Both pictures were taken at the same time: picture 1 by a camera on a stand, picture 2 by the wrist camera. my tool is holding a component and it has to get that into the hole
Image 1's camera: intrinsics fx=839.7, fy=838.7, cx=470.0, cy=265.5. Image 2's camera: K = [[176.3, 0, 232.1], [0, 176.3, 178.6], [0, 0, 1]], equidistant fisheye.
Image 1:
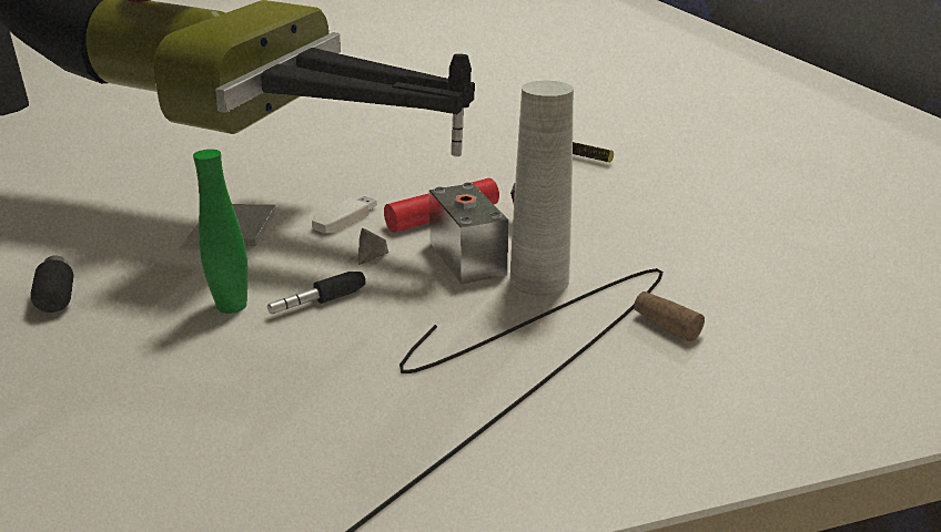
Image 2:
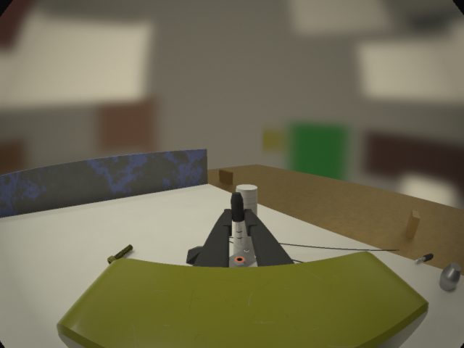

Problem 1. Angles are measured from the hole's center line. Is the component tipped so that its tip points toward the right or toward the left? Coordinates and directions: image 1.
Its tip points toward the left.
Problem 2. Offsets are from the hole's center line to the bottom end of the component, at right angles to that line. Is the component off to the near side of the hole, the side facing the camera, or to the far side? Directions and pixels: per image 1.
far
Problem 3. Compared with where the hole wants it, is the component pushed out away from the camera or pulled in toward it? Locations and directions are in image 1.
Pushed out
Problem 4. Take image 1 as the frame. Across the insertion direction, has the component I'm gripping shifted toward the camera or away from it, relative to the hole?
It has shifted away from the camera.
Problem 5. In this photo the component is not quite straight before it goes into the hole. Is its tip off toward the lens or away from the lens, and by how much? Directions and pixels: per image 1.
Toward the lens, 4°
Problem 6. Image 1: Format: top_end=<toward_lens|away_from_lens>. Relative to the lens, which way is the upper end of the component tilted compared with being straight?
top_end=away_from_lens
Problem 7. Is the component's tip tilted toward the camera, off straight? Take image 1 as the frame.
Yes.
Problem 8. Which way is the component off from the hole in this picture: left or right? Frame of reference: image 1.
left
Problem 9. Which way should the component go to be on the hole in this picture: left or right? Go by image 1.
right
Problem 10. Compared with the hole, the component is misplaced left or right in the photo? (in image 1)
Left
